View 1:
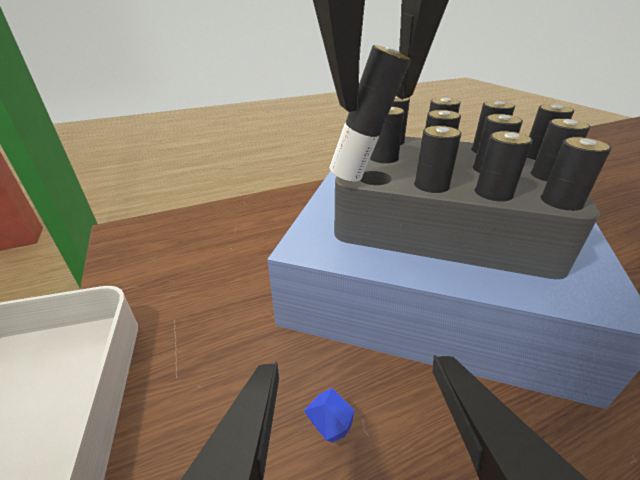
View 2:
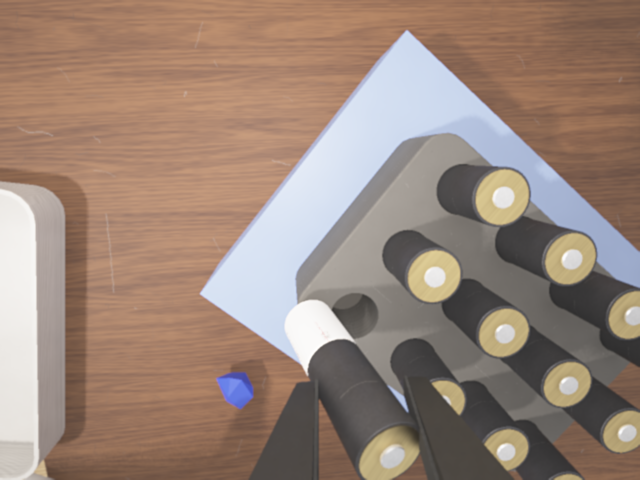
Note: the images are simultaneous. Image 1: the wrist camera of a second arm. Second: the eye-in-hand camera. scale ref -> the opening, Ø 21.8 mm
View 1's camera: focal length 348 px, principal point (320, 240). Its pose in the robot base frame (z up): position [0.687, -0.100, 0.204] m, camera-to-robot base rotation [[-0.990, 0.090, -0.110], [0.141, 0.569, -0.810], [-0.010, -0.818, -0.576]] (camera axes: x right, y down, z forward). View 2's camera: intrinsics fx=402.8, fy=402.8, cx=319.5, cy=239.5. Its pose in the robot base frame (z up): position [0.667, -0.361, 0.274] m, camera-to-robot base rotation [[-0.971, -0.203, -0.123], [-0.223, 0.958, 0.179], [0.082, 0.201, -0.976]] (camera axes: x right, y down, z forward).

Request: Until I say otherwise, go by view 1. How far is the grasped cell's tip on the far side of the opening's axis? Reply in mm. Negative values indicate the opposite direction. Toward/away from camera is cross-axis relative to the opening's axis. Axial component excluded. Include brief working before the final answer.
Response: View 1: tip at (345, 172), opening at (374, 177)
View 2: tip at (308, 322), opening at (354, 316)
Let g be the gap along the axis, d the offset away from view 1's camera, and s the offset to the right in view 1
s ≈ -18.7 mm
In view 1 it looks 2.1 mm out along the axis: 0.91 g + 0.42 d + 0.02 s = 2.1
In view 2 it looks -18.8 mm across the axis (right is positive): 0.77 d + 0.63 s = -18.8
Solving: g = 6.9 mm, d = -9.1 mm
=> -9.1
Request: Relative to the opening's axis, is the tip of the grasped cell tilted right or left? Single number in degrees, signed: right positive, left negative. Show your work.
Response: Tip at (345, 172)
50 mm back along its center line: (376, 91)
If it were straight, that would be at (348, 86)
The difference has a component of 28.6 px right
At about 1.87 px/mm, that's 28.6 / 1.87 = 15.3 mm
Its tail end leans asin(15.3 / 50) = 18° that way, so its tip points left
=> -18
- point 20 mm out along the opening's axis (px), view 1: (377, 147)
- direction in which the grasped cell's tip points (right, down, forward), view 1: [-0.29, 0.76, 0.59]
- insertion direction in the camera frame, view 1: [0.01, 0.82, 0.58]
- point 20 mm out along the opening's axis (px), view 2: (362, 335)
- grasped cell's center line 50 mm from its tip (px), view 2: (359, 403)
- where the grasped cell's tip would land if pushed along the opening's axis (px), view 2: (307, 315)
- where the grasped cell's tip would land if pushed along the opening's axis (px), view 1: (345, 182)
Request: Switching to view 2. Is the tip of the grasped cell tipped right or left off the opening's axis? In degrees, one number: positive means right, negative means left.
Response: -13
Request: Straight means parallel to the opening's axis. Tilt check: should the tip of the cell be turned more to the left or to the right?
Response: right
